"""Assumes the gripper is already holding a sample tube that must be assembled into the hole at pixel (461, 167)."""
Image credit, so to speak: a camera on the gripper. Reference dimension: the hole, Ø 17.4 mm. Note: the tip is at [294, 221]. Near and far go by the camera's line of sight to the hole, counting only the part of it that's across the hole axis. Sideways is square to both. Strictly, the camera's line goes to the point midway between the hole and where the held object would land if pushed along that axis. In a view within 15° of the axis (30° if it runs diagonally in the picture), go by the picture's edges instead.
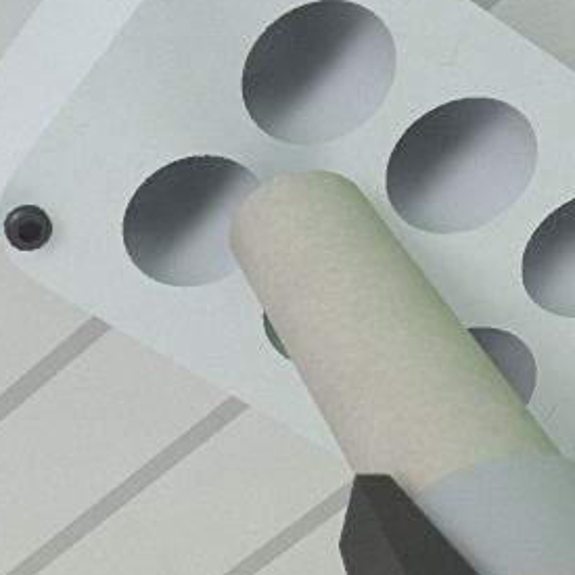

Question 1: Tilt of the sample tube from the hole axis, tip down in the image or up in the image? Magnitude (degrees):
up, 8°
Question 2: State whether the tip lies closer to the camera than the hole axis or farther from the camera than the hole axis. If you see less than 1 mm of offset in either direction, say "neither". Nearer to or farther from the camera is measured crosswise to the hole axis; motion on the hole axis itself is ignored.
closer
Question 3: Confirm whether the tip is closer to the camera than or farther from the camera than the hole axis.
closer
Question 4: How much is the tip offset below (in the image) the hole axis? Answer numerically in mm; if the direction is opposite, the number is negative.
17
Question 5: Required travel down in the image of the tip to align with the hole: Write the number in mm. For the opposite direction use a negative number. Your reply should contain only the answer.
-17
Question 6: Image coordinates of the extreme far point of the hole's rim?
[509, 208]
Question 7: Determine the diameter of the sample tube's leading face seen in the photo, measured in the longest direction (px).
128 px
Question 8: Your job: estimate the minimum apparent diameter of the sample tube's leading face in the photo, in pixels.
93 px
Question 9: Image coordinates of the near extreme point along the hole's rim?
[411, 124]
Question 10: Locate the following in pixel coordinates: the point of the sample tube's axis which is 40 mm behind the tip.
[461, 477]
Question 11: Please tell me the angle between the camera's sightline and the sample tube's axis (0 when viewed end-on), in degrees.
41°
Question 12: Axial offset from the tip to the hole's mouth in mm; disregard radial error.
3 mm
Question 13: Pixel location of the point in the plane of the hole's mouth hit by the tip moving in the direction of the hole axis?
[284, 211]
